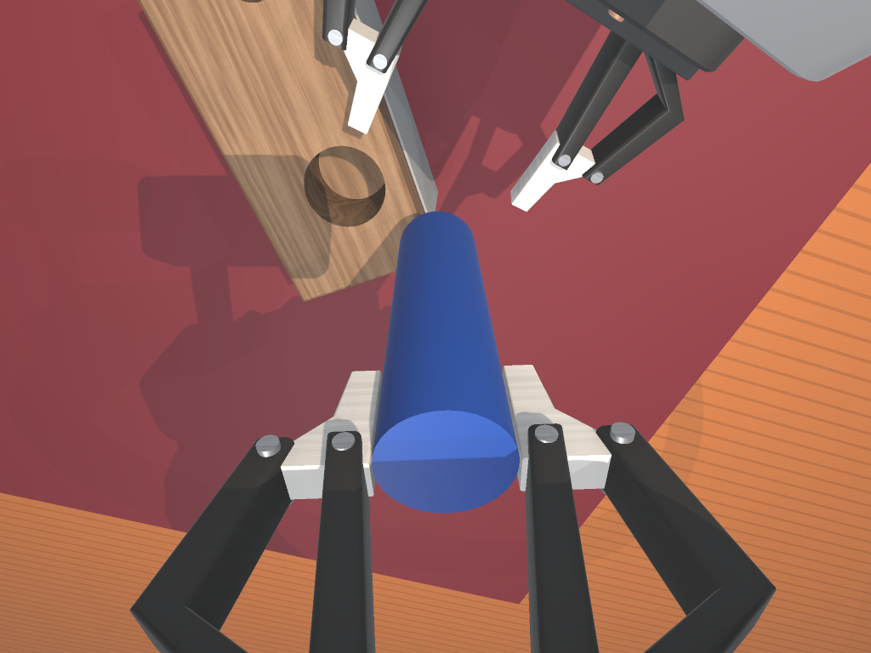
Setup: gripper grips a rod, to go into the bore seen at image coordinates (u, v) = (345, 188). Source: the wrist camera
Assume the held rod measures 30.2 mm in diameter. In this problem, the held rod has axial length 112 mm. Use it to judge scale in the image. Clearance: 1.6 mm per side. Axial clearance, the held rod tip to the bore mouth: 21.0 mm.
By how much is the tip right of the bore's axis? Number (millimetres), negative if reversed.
39.2

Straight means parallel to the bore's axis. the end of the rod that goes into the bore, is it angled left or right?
right

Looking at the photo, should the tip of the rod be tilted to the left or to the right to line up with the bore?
To the left.

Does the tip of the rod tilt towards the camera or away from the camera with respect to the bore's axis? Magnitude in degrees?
towards, 1°

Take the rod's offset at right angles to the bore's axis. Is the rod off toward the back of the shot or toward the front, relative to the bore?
Toward the back

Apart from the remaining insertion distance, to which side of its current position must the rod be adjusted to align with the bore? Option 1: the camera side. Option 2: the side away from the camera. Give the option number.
1
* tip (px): (437, 247)
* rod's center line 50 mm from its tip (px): (439, 311)
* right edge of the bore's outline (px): (385, 192)
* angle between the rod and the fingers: 0°
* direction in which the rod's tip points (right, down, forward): [-0.01, -0.53, 0.85]
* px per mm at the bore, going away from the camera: 2.4
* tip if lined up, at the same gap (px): (339, 203)
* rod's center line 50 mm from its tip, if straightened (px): (445, 309)
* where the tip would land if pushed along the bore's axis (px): (434, 229)
